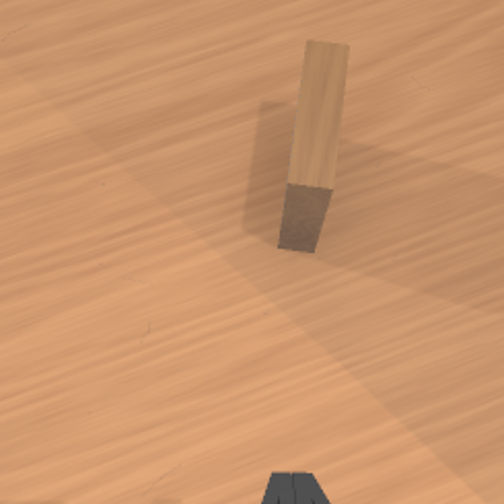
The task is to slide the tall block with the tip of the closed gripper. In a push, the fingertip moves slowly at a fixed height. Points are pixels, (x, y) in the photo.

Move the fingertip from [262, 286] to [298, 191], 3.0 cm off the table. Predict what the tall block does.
It slides along with almost no turn.
